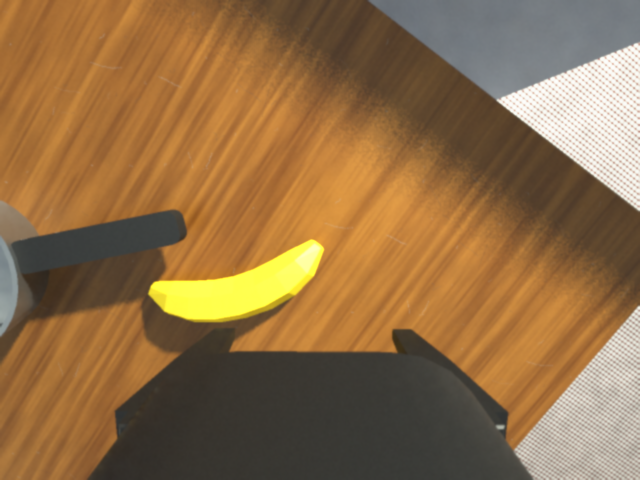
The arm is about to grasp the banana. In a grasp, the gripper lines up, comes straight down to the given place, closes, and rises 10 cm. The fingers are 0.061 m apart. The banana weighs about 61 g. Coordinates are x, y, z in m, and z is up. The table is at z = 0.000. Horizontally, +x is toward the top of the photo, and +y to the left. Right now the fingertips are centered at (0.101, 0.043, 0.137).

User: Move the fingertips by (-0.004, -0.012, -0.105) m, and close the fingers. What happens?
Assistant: The fingers miss it, and close on air.

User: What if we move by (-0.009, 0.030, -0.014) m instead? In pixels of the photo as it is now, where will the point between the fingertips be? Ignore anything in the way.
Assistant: (243, 340)

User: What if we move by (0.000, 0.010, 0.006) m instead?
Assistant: (286, 339)

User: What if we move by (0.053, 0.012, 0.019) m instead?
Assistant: (275, 200)

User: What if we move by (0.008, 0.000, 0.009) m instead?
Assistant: (313, 321)

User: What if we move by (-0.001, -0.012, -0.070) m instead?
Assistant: (336, 284)

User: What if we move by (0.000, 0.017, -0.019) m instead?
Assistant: (275, 315)
